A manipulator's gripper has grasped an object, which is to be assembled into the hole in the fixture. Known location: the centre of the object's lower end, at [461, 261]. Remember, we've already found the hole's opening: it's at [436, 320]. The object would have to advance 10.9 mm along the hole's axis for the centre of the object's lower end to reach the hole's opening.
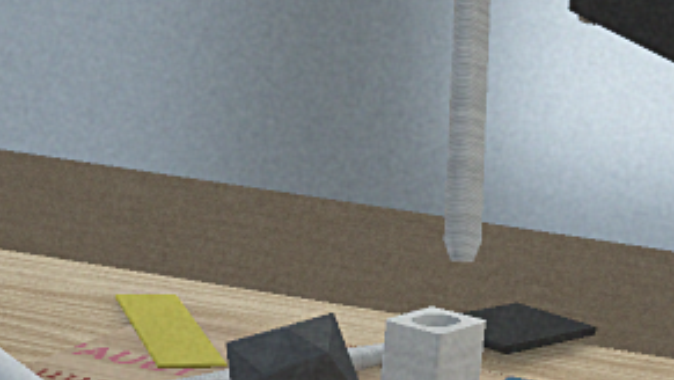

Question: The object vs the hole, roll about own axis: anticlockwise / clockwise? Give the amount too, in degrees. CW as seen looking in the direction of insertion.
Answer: 1° anticlockwise
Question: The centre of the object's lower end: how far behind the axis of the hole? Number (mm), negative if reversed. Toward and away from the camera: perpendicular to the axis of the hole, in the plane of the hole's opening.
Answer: 6
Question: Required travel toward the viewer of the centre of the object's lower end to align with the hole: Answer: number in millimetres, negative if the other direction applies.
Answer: 6
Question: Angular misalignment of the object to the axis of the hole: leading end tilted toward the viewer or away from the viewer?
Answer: Toward
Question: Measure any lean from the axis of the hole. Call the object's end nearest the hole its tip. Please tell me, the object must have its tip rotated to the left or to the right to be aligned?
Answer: To the left.
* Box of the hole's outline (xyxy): [411, 313, 460, 327]
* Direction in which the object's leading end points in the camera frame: [-0.02, 0.98, -0.18]
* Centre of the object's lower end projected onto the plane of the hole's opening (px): [456, 314]
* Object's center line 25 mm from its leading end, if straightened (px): [474, 138]
